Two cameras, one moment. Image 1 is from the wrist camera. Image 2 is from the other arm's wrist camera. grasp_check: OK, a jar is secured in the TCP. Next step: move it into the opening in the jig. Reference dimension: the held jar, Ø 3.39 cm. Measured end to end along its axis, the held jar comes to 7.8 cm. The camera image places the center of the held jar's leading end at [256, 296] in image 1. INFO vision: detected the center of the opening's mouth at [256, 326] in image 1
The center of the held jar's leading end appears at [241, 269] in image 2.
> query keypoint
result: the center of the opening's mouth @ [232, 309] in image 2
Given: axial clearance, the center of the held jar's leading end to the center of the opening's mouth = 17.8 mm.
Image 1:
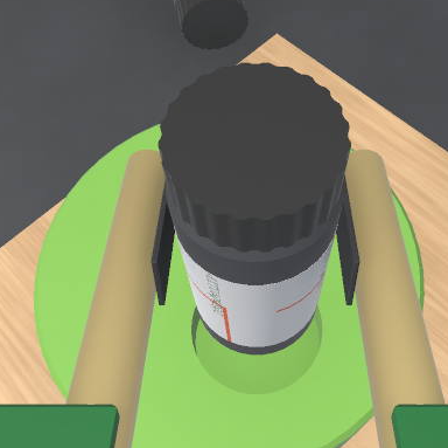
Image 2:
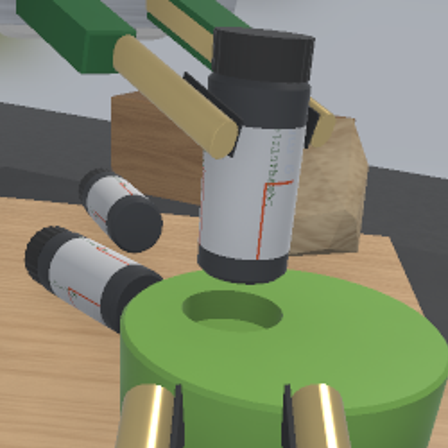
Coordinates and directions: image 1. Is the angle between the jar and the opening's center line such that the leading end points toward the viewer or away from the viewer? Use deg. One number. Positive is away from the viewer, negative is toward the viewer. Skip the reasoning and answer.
0

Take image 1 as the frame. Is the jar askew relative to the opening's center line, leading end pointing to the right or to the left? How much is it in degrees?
0 degrees

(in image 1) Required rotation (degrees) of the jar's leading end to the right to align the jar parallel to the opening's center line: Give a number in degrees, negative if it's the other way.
0

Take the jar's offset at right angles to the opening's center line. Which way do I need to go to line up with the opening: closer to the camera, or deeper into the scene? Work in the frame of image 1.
Closer to the camera.

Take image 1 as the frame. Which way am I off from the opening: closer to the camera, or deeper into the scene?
Deeper into the scene.
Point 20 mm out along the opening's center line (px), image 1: [256, 304]
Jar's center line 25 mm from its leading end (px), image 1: [256, 261]
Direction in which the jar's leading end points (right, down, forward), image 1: [0.01, 0.51, 0.86]
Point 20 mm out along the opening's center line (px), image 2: [236, 260]
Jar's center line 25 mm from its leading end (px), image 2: [248, 202]
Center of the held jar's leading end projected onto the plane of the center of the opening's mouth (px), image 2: [237, 312]
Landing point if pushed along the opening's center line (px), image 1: [257, 316]
